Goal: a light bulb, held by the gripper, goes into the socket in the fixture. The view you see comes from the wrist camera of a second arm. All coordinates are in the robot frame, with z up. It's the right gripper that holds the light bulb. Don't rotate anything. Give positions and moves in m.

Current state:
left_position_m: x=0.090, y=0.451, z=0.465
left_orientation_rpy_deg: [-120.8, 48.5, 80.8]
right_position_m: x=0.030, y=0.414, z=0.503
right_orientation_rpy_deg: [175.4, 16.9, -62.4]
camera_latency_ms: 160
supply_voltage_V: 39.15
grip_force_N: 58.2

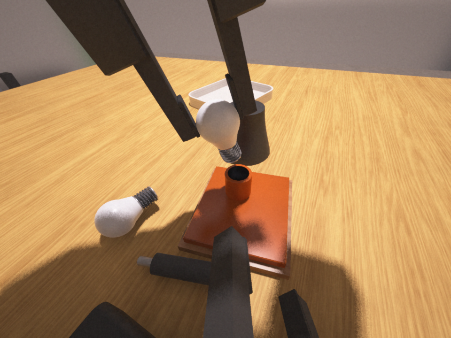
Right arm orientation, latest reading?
[175.4, 16.9, -62.4]
